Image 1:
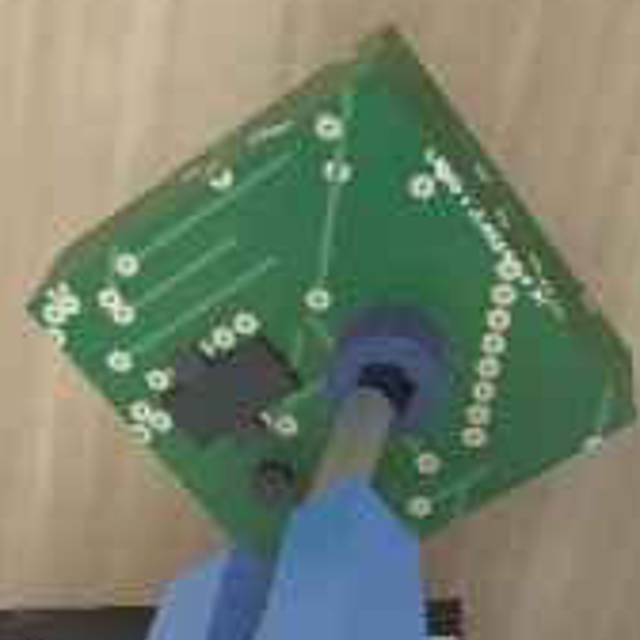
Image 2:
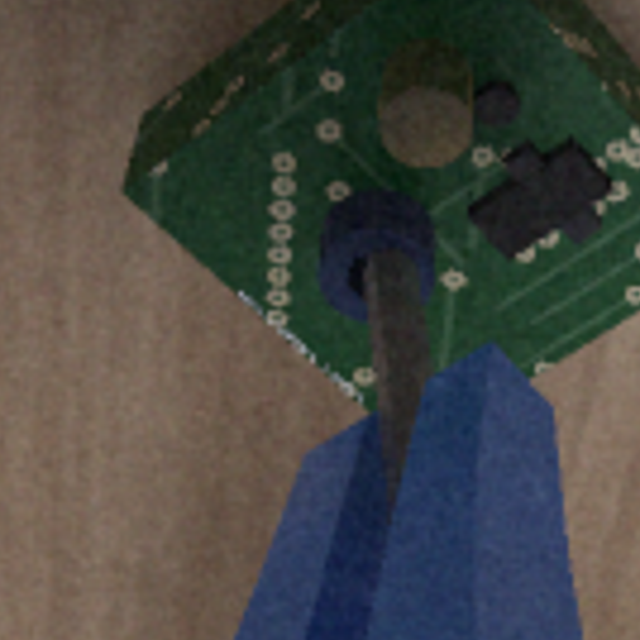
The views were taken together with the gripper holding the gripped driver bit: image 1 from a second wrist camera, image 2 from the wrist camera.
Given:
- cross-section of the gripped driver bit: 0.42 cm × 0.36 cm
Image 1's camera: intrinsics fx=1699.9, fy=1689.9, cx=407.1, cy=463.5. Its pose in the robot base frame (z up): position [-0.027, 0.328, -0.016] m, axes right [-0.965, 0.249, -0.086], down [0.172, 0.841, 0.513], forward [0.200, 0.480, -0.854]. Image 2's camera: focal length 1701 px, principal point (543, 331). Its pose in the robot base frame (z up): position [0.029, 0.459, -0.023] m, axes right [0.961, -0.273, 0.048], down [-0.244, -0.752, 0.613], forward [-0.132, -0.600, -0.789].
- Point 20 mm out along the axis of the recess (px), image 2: (367, 450)

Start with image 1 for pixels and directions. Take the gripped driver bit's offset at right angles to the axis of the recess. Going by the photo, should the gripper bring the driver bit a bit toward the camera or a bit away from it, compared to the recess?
A bit toward the camera, 2 mm.

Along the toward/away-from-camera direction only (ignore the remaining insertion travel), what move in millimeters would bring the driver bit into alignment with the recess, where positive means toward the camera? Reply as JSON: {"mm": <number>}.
{"mm": 2}
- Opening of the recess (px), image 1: (384, 389)
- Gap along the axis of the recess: 0.0 cm
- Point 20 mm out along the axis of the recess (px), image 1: (355, 529)
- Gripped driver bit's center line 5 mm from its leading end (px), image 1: (356, 442)
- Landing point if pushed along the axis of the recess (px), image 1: (369, 404)
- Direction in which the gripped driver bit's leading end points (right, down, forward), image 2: [-0.14, -0.54, 0.83]

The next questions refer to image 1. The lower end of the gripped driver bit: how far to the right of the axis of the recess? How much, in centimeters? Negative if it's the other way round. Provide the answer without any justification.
-0.1

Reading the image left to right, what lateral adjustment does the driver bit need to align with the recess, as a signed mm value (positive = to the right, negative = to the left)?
+1 mm
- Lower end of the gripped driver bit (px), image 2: (389, 267)
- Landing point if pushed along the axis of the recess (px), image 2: (389, 265)
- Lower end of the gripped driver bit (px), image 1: (369, 406)
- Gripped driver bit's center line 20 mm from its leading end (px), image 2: (409, 418)
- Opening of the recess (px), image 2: (376, 280)

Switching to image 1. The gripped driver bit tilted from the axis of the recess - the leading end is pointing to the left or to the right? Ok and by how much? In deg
Right, 5°

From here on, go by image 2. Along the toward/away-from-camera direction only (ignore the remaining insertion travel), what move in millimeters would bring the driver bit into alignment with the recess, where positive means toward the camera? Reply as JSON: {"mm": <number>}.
{"mm": -1}
